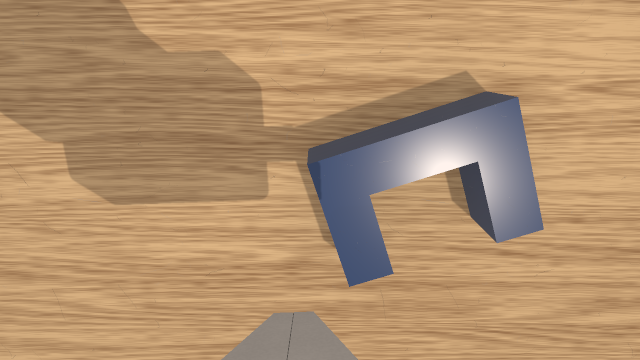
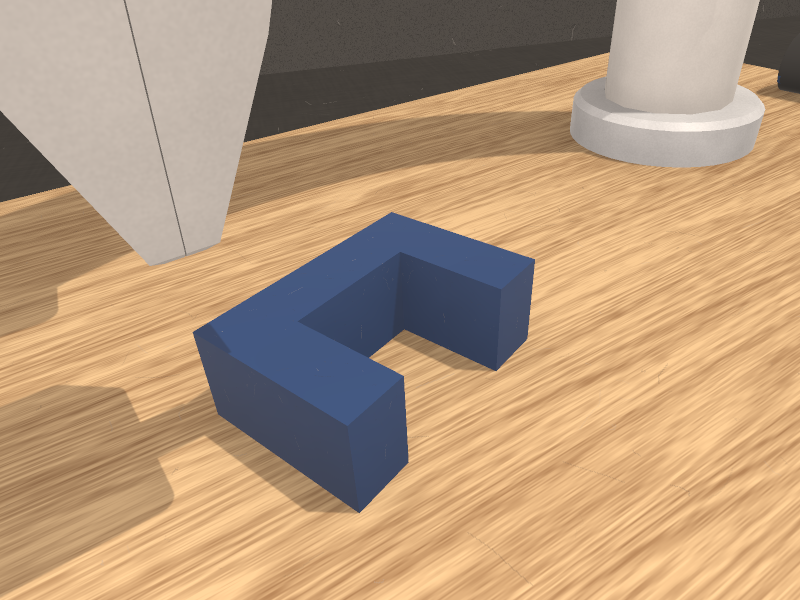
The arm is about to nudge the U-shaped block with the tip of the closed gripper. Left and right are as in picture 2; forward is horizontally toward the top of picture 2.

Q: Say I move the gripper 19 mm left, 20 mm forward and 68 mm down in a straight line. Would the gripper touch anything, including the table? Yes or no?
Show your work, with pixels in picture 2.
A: Path of the gripper's tip: [179, 249] to [197, 445]
Height above the table: 70 mm to 1 mm
After 59 mm, a finger hits the U-shaped block at [214, 344].
Answer: Yes
